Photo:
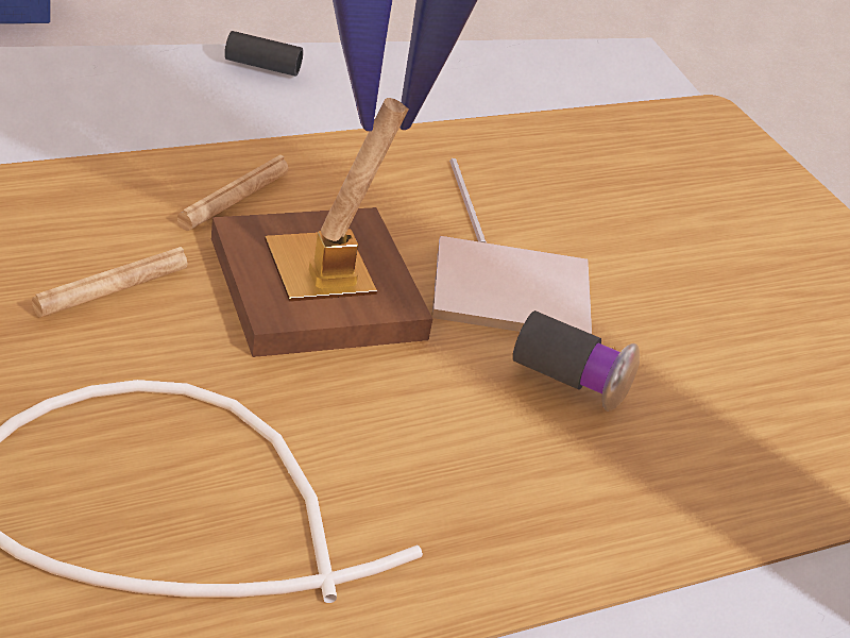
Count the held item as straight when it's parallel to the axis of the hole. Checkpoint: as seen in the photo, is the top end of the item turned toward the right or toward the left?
right
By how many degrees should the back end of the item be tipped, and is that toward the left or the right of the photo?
15°, toward the left.
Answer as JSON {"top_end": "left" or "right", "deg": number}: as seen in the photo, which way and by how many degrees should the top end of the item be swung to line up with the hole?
{"top_end": "left", "deg": 15}
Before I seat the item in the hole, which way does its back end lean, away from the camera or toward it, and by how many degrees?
Toward the camera, by 2 degrees.
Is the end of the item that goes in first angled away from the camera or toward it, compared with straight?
away
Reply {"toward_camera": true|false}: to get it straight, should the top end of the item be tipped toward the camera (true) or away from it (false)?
{"toward_camera": false}
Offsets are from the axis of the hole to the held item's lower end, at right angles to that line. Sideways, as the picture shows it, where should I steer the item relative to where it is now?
Further right
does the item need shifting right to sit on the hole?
yes
